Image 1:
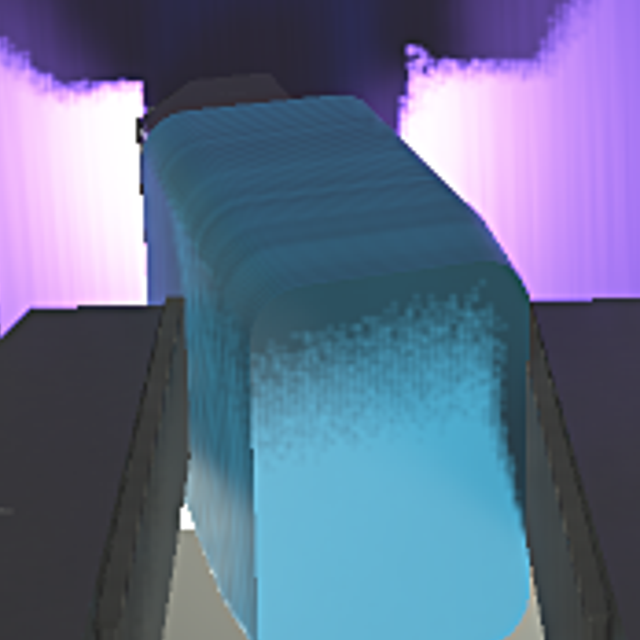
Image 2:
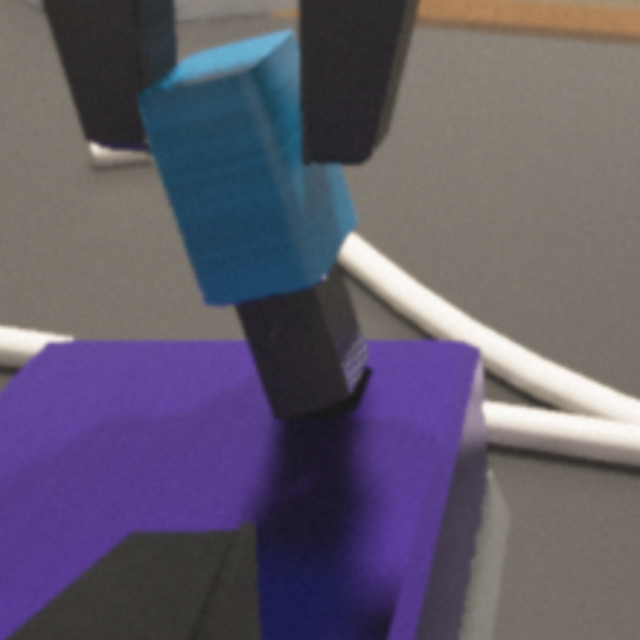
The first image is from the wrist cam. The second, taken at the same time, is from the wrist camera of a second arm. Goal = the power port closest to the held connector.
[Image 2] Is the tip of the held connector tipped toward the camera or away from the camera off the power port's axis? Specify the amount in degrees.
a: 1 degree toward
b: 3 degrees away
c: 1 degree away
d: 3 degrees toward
d

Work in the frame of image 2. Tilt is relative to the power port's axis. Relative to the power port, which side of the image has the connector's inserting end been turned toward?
Right

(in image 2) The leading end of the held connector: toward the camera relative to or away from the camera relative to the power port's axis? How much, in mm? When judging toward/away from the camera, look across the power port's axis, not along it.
0.8 mm toward

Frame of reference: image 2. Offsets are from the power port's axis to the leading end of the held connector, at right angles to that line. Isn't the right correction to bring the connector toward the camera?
No
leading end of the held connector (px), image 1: (207, 181)
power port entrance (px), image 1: (208, 187)
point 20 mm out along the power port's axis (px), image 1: (208, 309)
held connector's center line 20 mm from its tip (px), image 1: (280, 295)
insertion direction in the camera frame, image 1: [-0.06, -0.18, 0.98]
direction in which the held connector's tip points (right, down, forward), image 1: [-0.28, -0.16, 0.95]
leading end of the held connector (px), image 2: (325, 383)
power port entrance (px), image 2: (327, 388)
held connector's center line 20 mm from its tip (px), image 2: (275, 233)
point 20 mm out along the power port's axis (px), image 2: (313, 235)
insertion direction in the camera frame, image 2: [0.05, 0.95, 0.32]
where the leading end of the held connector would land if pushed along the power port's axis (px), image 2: (326, 392)
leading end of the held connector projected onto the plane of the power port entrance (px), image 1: (207, 175)
